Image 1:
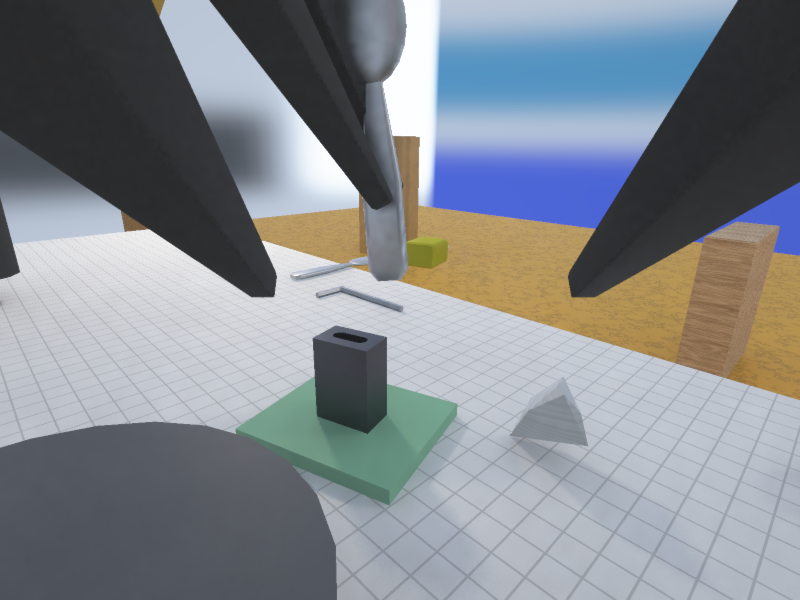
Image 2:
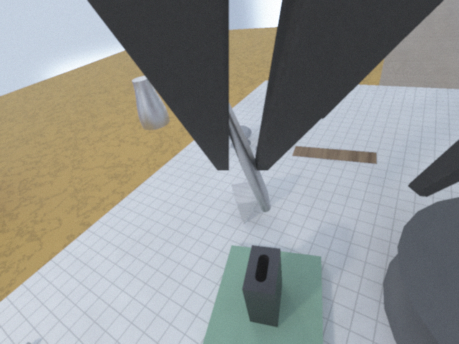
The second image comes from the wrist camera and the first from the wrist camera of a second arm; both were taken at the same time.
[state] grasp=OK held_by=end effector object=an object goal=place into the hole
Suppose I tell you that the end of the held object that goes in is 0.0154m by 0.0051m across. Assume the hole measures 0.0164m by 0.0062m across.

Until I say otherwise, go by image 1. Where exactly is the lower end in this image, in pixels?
(389,280)

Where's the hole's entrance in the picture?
(350,337)

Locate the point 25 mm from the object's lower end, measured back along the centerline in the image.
(384,214)

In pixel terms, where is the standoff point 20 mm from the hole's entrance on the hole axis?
(348,292)

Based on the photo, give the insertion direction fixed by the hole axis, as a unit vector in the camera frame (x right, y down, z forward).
[-0.01, 0.95, 0.32]

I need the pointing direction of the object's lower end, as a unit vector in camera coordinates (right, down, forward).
[0.08, 0.99, 0.10]

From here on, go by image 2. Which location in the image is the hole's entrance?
(262,267)

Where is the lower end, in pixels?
(266,204)

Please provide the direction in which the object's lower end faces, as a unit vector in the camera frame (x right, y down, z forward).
[0.34, 0.65, 0.68]

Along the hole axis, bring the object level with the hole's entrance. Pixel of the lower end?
(269,238)

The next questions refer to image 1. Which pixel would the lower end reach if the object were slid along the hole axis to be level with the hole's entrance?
(389,348)

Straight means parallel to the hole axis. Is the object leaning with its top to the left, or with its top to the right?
Top to the left

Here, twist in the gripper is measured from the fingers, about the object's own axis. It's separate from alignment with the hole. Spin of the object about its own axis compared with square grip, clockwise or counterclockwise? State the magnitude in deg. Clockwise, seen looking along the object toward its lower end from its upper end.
3° counterclockwise

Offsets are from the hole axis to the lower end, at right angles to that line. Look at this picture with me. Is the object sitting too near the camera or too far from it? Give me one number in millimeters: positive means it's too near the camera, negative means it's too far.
+11 mm

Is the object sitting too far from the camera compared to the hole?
No

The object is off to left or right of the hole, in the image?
Right

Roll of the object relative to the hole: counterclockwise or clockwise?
Counterclockwise

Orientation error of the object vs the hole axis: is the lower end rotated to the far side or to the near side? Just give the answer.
Near side

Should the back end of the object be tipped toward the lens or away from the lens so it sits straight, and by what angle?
Toward the lens, 13°

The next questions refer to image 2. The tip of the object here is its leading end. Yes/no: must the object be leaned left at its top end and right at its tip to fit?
no

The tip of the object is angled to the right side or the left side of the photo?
It is angled to the right side.
